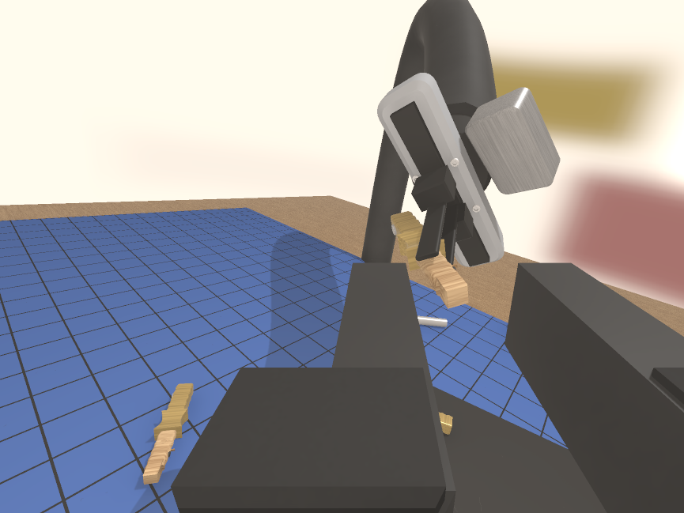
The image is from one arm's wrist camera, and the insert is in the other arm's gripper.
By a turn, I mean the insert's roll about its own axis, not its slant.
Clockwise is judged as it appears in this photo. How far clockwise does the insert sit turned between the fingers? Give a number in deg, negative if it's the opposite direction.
20
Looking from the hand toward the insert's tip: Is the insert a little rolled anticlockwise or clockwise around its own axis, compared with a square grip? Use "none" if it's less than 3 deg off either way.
Anticlockwise
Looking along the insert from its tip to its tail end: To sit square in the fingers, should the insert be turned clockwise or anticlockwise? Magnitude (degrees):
Anticlockwise, 20 deg
